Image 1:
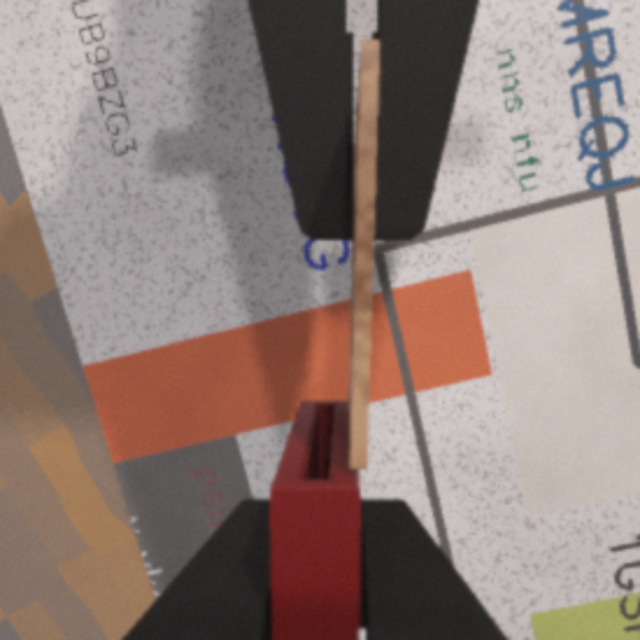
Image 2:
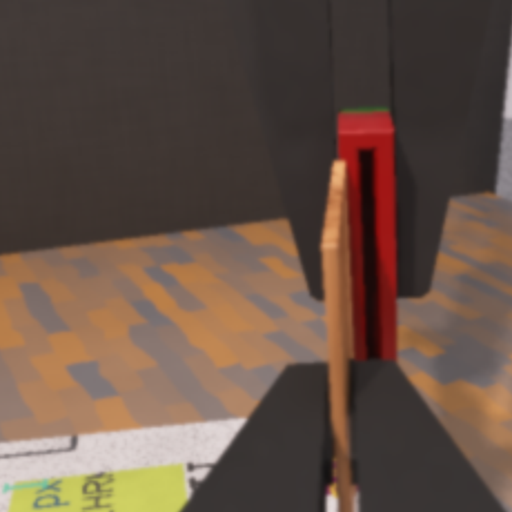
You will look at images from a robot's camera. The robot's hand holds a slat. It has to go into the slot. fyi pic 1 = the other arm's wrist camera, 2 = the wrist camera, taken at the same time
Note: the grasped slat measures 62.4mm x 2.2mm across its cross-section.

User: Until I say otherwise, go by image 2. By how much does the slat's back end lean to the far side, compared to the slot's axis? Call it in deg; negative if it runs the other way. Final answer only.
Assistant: 1

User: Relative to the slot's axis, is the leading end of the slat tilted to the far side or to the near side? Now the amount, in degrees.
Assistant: near side, 1 degree

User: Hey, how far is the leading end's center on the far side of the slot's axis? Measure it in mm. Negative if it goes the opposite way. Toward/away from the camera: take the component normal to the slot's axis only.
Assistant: 1.2

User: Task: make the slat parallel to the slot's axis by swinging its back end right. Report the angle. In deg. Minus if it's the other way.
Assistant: 1
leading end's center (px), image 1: x=355, y=428
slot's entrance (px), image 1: x=322, y=432
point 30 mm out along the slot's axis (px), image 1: x=321, y=241
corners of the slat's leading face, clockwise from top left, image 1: x=348, y=402, x=359, y=402, x=367, y=469, x=350, y=469
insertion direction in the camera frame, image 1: [0.00, 0.97, 0.23]
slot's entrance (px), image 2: x=371, y=298
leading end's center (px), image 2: x=346, y=305
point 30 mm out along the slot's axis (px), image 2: x=376, y=361
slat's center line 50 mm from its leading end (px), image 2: x=339, y=430
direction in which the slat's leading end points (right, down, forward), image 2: [-0.02, -0.43, 0.90]
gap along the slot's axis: 0.4 mm
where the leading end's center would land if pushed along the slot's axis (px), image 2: x=346, y=304
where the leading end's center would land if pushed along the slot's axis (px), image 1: x=355, y=431

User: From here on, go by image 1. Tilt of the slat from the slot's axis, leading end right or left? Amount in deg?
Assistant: left, 1 degree
